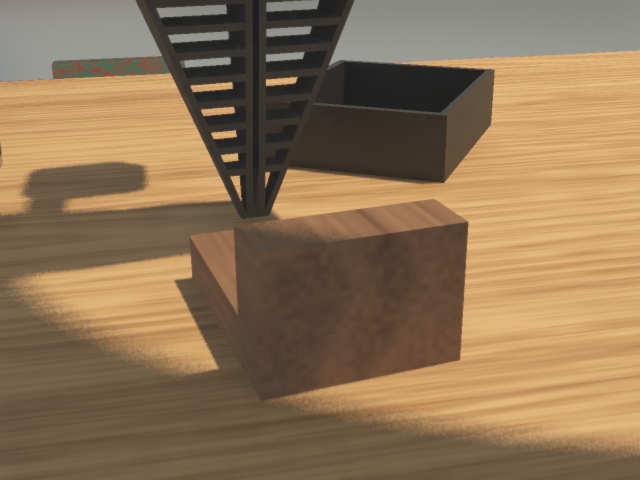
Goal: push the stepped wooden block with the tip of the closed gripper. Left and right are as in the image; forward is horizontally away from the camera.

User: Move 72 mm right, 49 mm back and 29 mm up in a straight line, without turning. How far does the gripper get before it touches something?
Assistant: All the way
